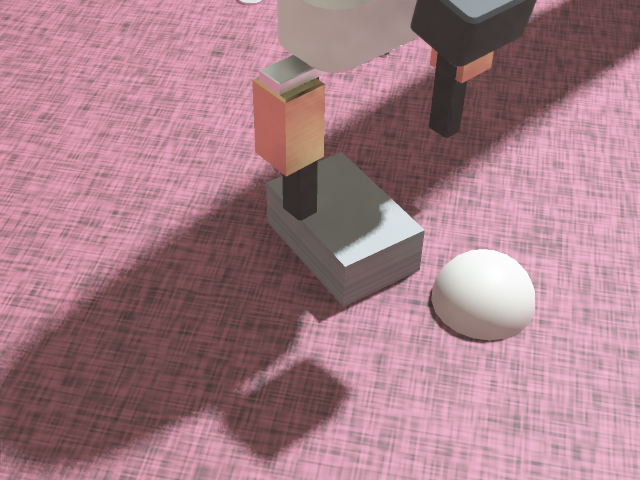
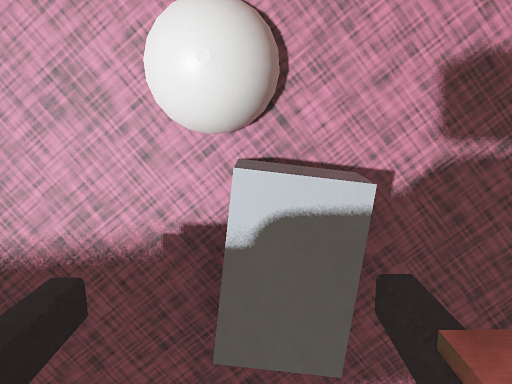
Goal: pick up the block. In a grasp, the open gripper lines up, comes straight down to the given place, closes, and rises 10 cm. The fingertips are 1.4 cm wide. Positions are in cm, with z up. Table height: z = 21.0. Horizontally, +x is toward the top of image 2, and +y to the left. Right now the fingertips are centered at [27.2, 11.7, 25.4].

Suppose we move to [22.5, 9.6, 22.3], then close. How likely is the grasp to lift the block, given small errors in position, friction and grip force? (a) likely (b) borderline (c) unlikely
c
